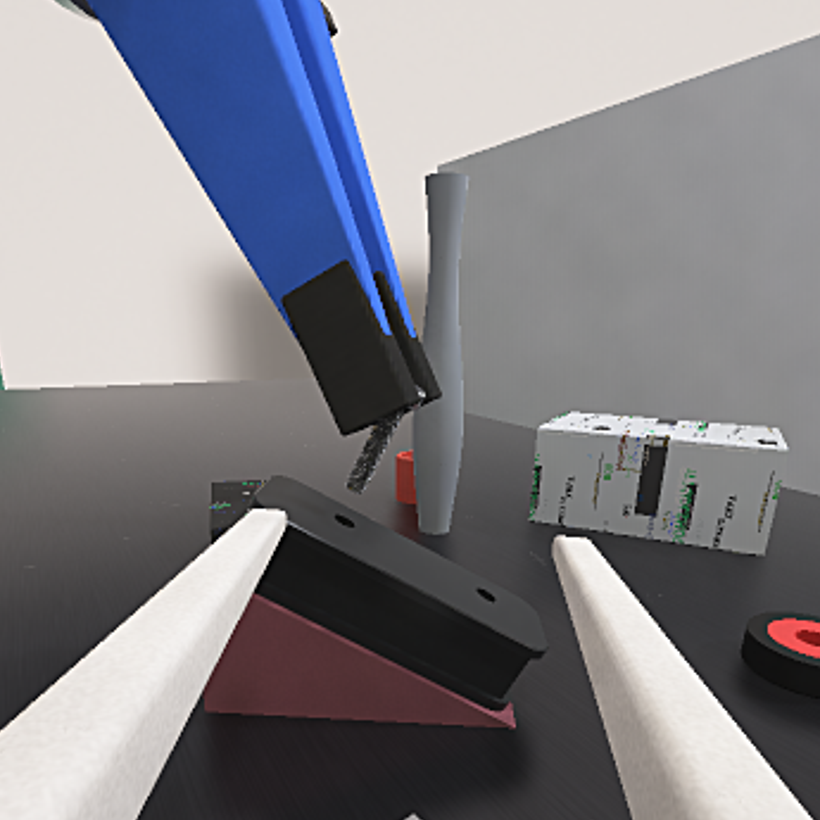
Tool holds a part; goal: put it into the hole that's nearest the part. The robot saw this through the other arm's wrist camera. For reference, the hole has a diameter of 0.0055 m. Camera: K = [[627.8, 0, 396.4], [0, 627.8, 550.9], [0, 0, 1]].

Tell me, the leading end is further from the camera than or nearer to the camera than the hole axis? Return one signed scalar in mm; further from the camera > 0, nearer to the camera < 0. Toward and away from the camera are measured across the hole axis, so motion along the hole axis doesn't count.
-1

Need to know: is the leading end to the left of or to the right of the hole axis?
Left

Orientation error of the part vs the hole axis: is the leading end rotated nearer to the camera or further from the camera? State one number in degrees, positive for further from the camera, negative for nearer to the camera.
3
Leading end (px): (354, 488)
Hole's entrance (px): (344, 521)
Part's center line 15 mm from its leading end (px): (382, 431)
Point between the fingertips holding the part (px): (395, 415)
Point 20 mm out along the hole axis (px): (383, 448)
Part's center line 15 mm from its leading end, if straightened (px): (384, 431)
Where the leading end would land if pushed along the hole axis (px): (338, 519)
